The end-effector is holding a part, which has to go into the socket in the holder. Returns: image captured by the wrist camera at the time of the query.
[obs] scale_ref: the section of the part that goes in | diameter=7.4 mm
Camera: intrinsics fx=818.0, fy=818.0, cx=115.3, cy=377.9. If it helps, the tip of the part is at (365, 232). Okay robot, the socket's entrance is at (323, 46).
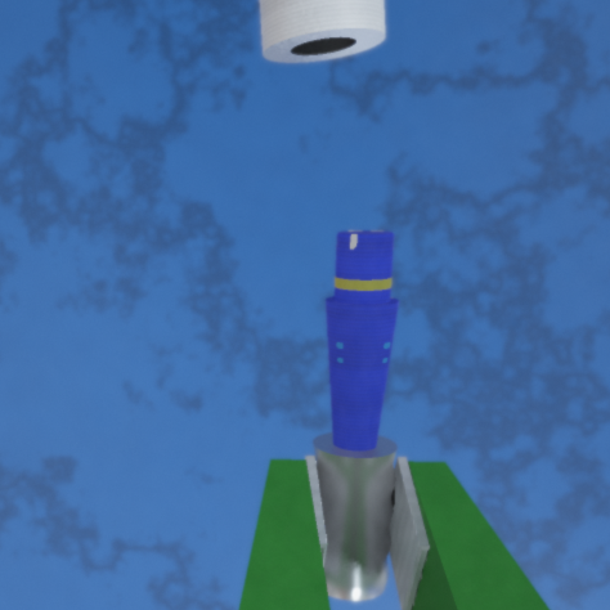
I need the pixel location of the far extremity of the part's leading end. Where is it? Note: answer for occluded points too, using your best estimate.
(365, 230)
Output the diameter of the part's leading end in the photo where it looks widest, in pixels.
58 px
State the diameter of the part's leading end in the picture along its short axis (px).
5 px
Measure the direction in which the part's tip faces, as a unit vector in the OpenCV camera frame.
[-0.03, -0.97, -0.25]
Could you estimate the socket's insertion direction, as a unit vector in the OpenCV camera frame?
[-0.08, -0.99, -0.12]
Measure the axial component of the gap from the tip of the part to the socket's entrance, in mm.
23.3 mm
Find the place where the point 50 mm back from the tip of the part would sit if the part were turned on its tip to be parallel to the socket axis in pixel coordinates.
(381, 590)
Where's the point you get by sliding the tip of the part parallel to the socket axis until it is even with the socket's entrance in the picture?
(357, 50)
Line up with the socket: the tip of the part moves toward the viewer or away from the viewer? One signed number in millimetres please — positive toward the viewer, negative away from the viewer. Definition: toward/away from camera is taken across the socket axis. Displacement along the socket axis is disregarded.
4.9
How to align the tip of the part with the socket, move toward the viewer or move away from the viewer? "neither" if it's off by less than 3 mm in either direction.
Toward
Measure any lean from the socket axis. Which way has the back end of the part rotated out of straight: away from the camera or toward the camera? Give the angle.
Away from the camera, 6°
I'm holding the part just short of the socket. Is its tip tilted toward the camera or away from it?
Toward the camera.
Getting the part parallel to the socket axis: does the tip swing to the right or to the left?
Left
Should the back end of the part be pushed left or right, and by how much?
Right, 5°
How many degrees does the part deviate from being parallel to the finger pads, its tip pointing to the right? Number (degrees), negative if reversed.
0
